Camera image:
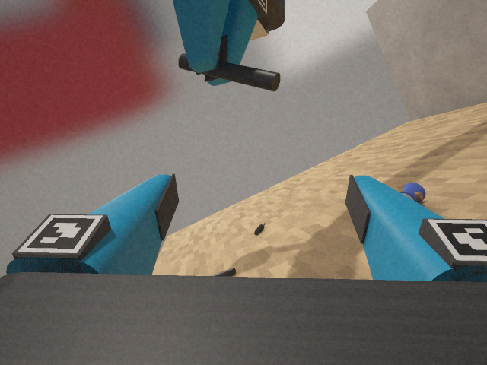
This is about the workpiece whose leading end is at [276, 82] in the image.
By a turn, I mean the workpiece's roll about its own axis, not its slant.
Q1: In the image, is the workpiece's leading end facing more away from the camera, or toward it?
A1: Toward

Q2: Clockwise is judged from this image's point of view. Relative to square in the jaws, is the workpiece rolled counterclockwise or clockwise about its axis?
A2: Counterclockwise

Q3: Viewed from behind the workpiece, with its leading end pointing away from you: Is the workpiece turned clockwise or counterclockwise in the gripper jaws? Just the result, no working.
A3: Clockwise
